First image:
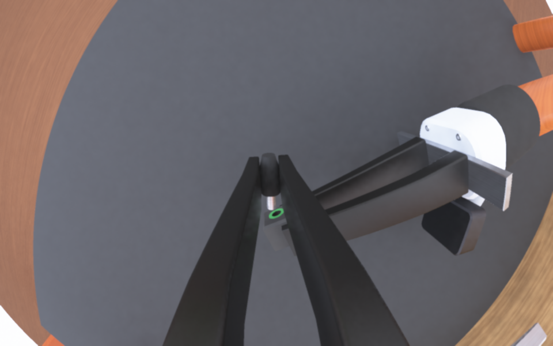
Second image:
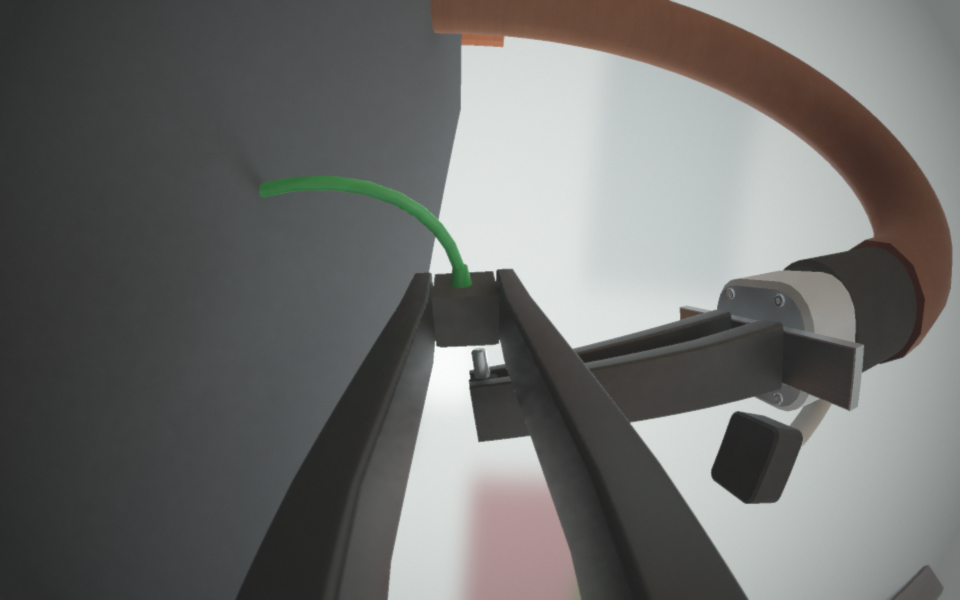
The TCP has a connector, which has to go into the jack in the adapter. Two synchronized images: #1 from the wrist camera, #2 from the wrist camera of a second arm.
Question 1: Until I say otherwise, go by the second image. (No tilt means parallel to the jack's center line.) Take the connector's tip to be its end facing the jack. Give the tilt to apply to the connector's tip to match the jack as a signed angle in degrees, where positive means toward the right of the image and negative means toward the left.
+6°
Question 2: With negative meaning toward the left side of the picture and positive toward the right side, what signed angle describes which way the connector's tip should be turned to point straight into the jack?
+6°
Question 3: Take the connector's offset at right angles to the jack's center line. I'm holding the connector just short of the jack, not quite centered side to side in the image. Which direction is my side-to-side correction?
Leftward.
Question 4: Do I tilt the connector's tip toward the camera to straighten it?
Yes.
